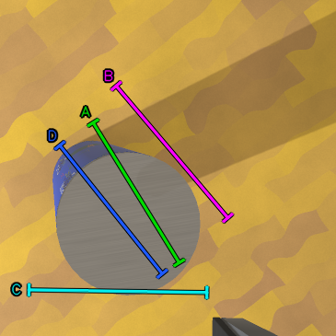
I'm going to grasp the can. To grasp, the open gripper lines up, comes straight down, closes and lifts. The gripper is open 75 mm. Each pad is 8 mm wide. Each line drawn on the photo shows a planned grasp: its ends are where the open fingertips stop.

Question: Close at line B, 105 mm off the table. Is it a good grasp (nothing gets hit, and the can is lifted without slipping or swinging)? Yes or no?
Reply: No
